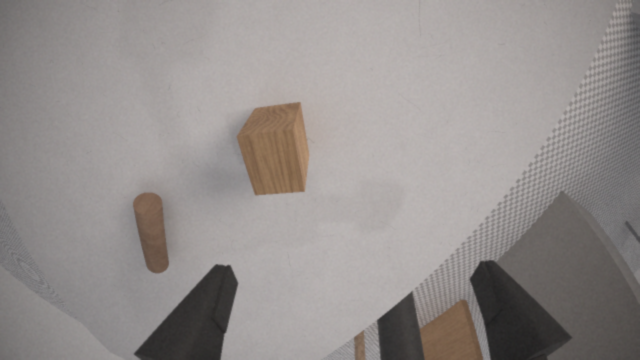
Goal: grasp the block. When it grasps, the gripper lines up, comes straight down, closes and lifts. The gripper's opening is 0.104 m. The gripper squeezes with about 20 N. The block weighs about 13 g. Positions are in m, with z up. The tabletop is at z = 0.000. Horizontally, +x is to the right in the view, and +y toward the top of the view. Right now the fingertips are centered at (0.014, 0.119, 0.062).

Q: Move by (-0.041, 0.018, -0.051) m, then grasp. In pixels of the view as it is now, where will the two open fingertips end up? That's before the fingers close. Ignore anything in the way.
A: (185, 170) and (378, 169)

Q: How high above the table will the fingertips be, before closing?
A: 0.011 m

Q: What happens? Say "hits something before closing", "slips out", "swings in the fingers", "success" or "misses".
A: success

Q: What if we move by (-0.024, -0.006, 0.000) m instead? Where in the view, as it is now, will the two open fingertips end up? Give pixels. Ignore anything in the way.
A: (191, 276) and (422, 282)

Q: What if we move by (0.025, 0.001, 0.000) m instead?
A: (293, 277) and (516, 263)

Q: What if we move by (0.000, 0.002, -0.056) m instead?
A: (259, 188) and (440, 188)

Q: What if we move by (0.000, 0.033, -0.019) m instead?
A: (229, 184) and (485, 184)
